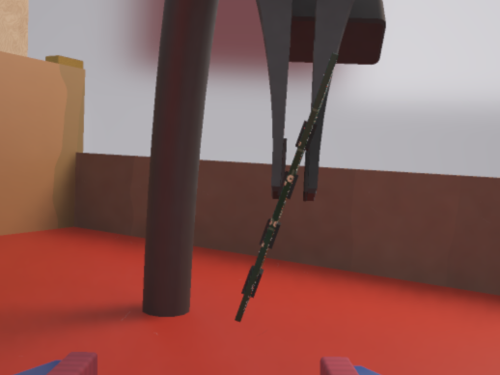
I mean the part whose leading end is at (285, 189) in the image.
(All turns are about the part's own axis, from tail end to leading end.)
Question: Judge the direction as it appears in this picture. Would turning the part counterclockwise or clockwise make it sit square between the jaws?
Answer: Counterclockwise

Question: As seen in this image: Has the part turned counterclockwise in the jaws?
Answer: No

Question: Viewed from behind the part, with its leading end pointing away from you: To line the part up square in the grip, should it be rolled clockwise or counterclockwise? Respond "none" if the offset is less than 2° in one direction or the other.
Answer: Clockwise
